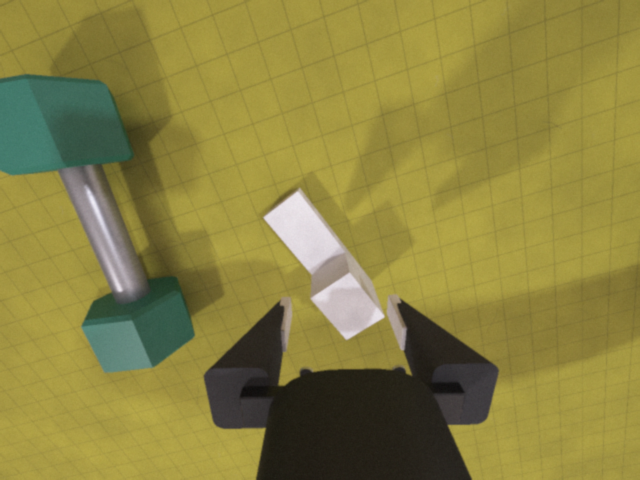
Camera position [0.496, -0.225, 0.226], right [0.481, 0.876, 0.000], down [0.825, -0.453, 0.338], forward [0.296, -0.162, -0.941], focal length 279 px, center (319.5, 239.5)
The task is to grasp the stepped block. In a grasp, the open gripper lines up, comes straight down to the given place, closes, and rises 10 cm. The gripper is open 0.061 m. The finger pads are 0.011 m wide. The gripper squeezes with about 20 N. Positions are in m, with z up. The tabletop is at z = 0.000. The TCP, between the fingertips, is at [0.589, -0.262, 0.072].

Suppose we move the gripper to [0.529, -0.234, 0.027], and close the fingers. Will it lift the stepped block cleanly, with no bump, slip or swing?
No.

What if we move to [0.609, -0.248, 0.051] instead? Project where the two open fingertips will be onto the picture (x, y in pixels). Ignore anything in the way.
[325, 302] and [410, 300]

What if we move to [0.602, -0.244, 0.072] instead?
[326, 309] and [421, 307]
